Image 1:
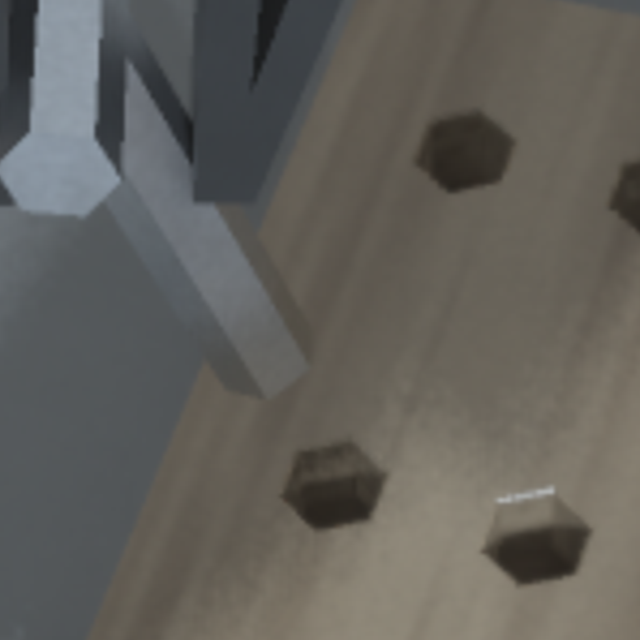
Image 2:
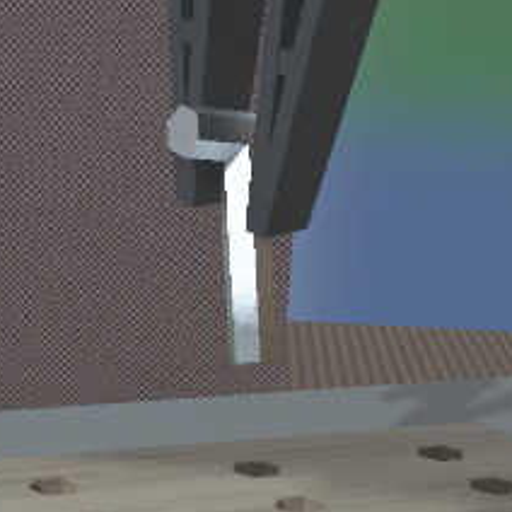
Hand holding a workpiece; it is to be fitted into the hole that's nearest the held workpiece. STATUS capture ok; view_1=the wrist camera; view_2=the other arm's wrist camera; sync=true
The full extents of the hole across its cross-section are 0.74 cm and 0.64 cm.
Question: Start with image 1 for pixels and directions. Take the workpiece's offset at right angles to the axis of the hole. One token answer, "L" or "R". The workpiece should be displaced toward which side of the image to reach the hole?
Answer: R
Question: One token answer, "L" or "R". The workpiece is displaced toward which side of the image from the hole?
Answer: L
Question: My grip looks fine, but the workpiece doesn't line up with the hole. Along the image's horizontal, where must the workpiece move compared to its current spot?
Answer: To the right of it.
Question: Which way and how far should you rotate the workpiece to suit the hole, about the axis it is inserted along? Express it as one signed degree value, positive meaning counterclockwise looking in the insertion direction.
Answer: -21.2°
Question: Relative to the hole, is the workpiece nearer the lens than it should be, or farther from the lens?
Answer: Farther
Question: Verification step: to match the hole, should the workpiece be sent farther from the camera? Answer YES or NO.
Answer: NO
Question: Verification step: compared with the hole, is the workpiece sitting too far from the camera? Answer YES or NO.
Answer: YES
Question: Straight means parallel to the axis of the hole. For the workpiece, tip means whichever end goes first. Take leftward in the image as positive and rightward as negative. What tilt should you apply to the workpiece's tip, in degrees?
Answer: 15.7°
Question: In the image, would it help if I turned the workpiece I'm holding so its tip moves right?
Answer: No
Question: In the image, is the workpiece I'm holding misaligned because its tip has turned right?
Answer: Yes
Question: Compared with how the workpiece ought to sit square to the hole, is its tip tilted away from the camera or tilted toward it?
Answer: Toward it
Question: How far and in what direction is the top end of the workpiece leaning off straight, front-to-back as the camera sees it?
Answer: 8.4° away from the camera
